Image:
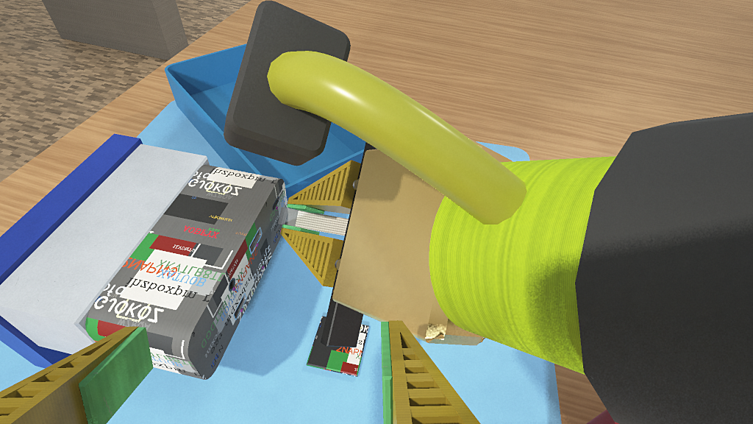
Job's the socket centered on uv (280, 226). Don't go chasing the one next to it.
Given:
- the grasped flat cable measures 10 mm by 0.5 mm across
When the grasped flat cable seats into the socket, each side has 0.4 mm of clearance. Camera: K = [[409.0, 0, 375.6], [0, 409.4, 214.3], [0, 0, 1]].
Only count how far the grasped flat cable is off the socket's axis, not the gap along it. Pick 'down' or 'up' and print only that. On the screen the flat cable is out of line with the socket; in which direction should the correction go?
down
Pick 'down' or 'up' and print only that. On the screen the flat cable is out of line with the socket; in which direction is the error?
up
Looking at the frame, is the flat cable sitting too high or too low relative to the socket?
Too high
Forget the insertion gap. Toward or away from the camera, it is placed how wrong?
Too much toward the camera
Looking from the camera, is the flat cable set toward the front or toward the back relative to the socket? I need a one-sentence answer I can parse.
It is set toward the front.
